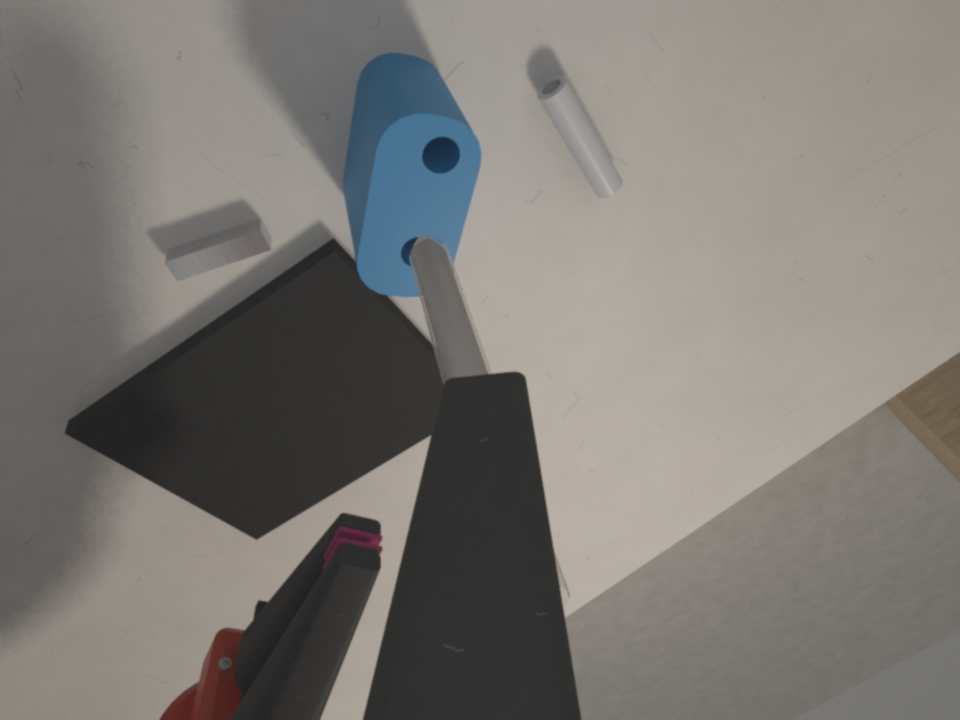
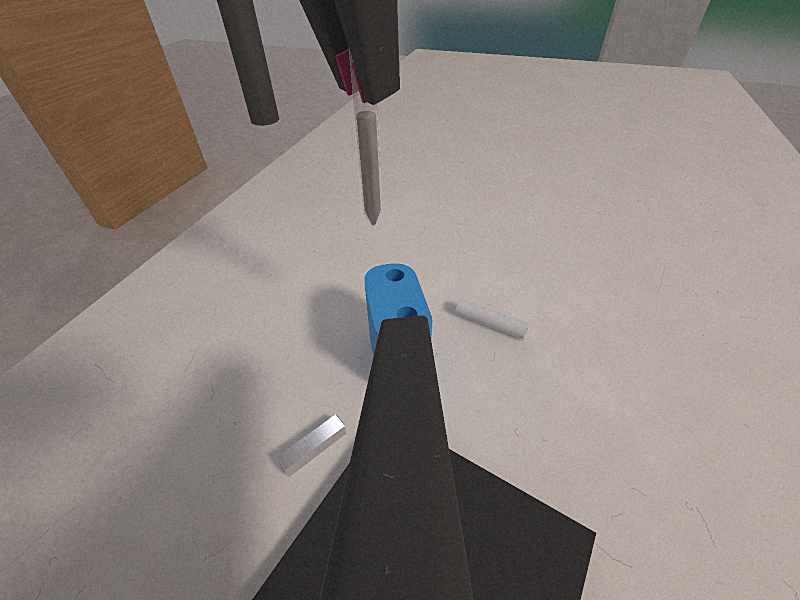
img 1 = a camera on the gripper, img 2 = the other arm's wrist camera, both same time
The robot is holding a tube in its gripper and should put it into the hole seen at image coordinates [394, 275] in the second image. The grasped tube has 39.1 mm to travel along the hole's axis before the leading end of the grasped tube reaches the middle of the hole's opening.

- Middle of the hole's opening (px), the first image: [441, 155]
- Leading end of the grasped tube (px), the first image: [423, 237]
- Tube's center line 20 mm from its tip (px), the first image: [438, 285]
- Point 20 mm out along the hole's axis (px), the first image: [455, 187]
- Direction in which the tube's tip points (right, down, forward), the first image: [-0.22, -0.66, 0.72]
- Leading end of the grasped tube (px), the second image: [373, 225]
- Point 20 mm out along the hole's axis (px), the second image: [394, 247]
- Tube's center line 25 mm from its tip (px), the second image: [370, 179]
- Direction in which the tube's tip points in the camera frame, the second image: [0.01, 0.69, 0.72]
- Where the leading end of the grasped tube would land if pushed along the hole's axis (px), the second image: [377, 283]
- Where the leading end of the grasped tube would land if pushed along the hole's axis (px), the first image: [399, 166]
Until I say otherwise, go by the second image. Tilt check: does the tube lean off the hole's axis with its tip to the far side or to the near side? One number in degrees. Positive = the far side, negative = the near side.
1
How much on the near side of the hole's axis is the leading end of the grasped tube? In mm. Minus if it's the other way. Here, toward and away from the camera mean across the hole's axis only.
7
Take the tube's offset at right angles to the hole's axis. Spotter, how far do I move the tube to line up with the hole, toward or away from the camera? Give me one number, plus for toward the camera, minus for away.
-7 mm
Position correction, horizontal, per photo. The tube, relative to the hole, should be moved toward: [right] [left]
Right
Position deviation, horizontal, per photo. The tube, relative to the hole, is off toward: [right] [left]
Left
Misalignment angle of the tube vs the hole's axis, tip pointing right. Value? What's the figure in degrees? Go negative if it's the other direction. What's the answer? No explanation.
0
